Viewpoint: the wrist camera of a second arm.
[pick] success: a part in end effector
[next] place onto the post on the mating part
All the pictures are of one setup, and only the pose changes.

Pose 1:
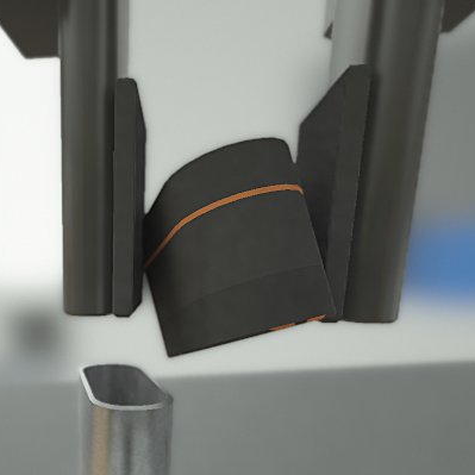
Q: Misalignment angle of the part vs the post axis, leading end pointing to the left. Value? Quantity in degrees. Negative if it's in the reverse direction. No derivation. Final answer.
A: -17

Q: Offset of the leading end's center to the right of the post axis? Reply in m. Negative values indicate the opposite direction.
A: 0.0142

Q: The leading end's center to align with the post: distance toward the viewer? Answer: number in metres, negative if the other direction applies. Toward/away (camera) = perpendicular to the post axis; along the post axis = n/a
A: 0.0039

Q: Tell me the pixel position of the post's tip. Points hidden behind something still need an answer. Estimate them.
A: (119, 381)

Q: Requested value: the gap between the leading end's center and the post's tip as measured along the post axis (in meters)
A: 0.0048

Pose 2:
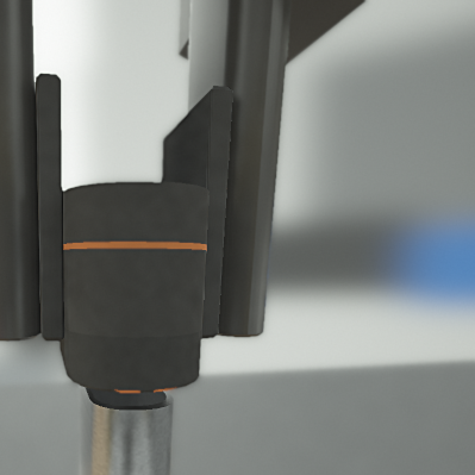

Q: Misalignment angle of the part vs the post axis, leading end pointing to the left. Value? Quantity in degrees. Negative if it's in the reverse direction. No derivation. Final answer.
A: 0

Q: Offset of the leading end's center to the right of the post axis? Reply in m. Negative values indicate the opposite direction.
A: 0.0000

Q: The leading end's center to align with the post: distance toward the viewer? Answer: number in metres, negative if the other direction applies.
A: 0.0000

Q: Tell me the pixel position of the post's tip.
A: (119, 381)

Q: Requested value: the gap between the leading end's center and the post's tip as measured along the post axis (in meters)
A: 0.0025

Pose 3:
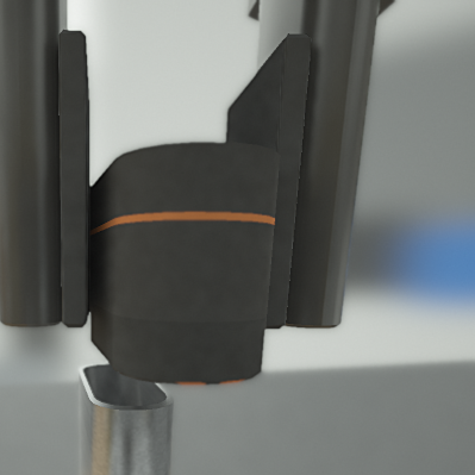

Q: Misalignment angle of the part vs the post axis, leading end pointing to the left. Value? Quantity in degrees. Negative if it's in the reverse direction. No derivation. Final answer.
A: 0

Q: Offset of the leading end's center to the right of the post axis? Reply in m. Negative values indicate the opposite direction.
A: 0.0049

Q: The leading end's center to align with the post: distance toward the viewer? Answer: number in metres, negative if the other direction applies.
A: -0.0041

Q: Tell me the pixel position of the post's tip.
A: (119, 381)

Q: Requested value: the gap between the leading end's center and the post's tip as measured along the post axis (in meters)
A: 0.0044

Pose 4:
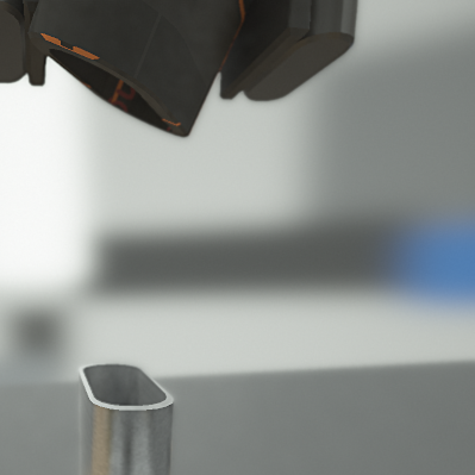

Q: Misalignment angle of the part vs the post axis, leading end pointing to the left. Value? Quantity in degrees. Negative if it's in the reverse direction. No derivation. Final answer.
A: 24

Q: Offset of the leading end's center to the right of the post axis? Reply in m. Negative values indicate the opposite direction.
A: -0.0005

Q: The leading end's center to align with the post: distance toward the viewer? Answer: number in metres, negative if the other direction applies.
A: 0.0017

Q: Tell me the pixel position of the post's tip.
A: (119, 381)

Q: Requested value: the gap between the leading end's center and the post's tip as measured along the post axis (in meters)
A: 0.0323

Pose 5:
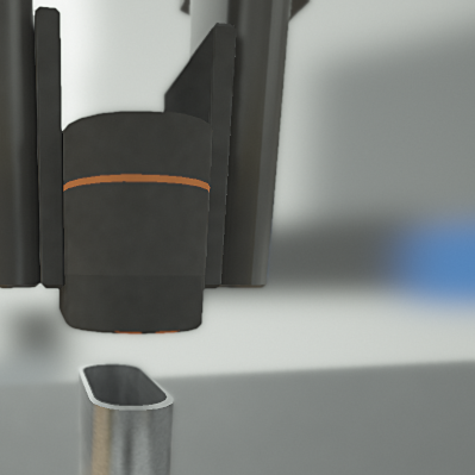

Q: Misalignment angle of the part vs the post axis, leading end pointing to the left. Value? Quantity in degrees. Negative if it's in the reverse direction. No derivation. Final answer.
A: 0

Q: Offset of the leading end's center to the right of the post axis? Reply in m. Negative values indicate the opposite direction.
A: 0.0000

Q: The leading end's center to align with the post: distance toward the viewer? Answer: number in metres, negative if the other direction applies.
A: 0.0000

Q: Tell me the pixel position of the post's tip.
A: (119, 381)

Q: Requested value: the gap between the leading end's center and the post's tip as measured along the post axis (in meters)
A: 0.0079

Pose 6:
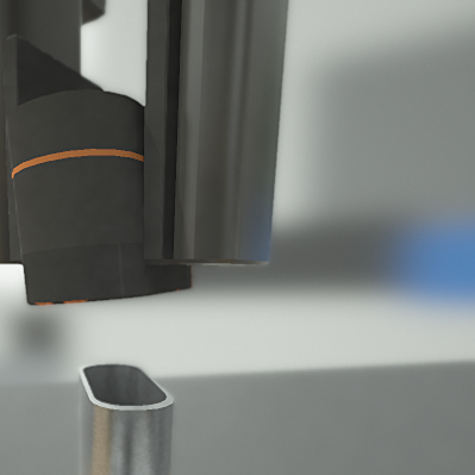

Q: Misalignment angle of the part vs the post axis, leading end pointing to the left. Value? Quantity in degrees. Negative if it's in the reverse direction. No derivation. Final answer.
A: -5

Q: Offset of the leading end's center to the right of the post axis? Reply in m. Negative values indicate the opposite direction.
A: -0.0003

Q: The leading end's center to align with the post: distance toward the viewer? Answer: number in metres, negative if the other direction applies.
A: 0.0020

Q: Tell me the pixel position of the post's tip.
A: (119, 381)

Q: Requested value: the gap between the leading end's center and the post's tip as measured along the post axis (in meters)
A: 0.0102
